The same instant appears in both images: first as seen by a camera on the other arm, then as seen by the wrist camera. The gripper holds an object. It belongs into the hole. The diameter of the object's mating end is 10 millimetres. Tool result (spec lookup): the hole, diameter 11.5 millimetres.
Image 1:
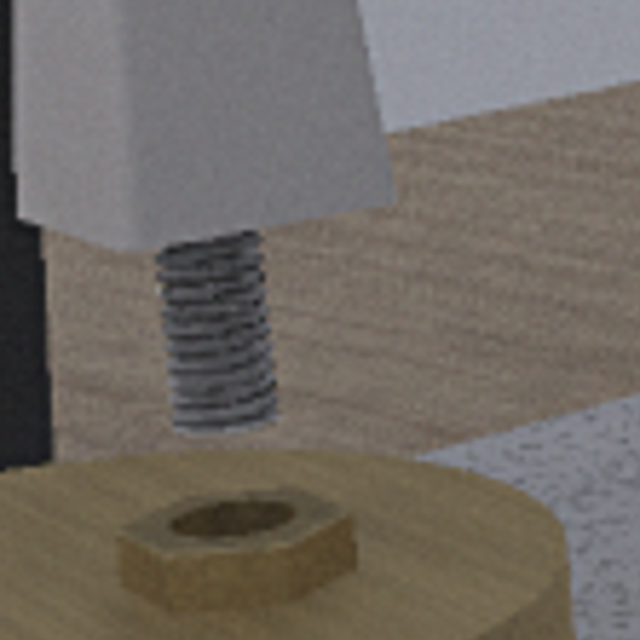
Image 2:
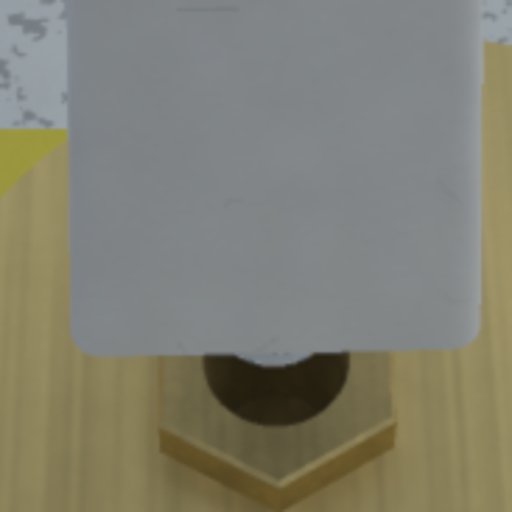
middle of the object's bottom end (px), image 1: [226, 424]
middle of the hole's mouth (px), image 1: [233, 518]
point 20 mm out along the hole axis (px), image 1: [211, 300]
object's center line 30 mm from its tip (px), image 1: [192, 91]
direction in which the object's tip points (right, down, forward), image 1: [0.08, 0.98, 0.16]
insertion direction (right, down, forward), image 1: [0.08, 0.98, 0.16]
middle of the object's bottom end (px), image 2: [273, 308]
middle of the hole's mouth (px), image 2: [276, 359]
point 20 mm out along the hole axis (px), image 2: [276, 235]
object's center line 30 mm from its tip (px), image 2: [272, 90]
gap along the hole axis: 8.7 mm
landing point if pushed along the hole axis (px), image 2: [273, 358]
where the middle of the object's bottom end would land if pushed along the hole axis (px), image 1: [235, 518]
